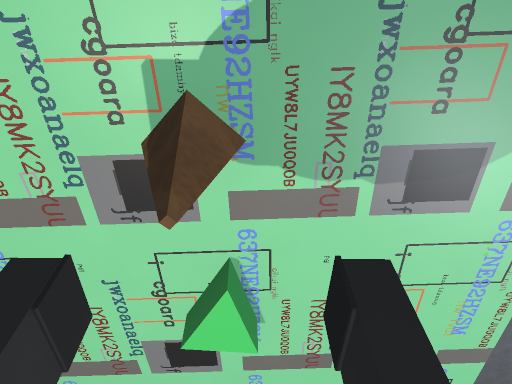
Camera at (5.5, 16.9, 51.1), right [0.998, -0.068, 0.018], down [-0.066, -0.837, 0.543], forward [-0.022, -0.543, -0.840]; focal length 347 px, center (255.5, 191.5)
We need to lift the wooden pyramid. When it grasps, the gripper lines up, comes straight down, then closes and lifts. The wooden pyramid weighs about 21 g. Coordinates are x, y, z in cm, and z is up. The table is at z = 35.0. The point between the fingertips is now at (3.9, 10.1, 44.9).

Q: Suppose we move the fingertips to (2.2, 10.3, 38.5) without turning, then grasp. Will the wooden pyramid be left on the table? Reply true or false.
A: false

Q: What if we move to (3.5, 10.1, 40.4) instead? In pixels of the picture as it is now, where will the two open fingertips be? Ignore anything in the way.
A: (121, 192) and (294, 194)

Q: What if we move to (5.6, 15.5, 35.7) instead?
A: (175, 9) and (334, 13)
